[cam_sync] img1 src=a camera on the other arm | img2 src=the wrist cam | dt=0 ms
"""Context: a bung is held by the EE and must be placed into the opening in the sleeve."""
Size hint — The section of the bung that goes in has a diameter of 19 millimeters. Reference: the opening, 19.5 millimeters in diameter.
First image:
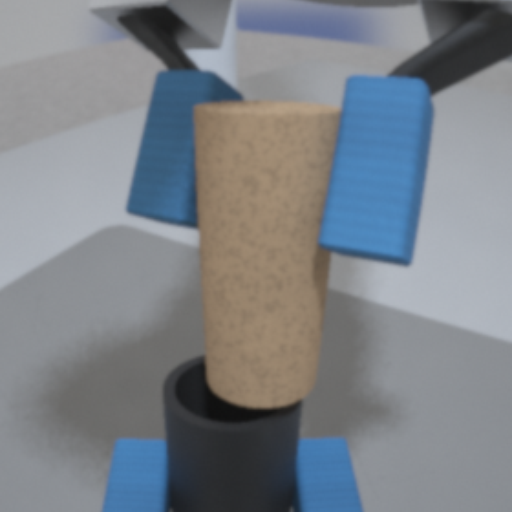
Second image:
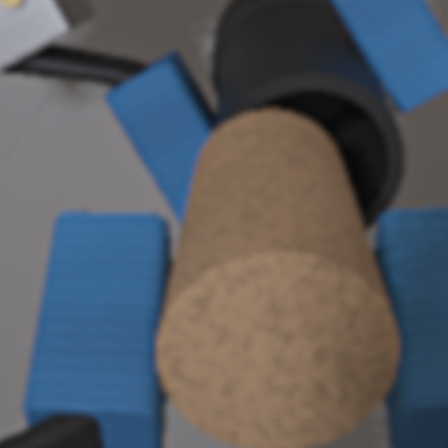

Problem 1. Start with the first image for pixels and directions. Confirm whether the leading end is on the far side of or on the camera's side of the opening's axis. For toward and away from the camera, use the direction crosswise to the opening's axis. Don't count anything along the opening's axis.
Camera's side
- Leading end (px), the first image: [261, 375]
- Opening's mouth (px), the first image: [232, 387]
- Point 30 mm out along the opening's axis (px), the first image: [234, 214]
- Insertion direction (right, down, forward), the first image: [0.00, 0.96, 0.29]
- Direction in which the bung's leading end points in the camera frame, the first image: [0.00, 0.96, 0.29]
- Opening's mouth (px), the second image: [309, 164]
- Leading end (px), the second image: [268, 179]
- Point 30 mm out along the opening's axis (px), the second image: [326, 271]
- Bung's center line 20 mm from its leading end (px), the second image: [272, 249]
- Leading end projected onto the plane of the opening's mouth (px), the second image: [267, 168]
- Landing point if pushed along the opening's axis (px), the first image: [260, 394]
